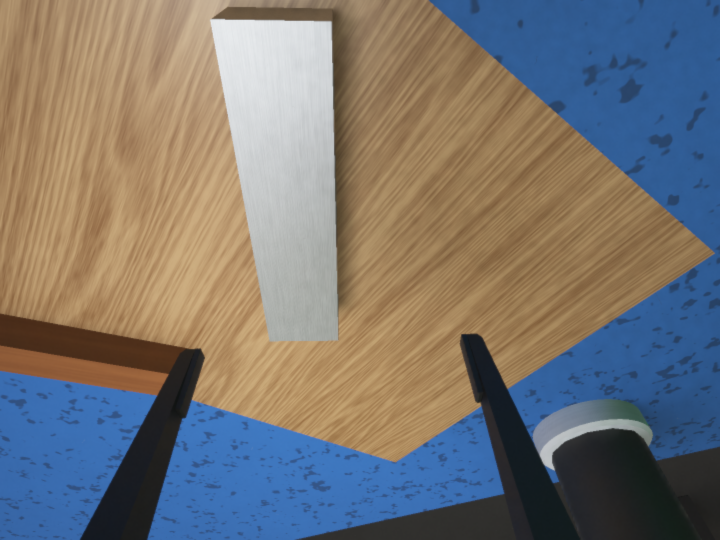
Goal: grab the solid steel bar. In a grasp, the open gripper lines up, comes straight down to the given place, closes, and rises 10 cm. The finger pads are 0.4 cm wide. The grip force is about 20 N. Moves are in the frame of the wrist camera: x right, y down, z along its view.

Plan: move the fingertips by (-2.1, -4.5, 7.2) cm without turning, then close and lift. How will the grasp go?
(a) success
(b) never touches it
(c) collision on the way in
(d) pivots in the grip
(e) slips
a

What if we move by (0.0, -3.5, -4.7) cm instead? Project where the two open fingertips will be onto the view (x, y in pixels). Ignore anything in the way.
(96, 194) and (528, 170)

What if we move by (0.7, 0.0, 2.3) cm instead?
(251, 338) and (465, 327)

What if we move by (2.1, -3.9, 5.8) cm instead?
(307, 230) and (478, 221)

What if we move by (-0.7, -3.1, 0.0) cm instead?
(177, 240) and (433, 226)
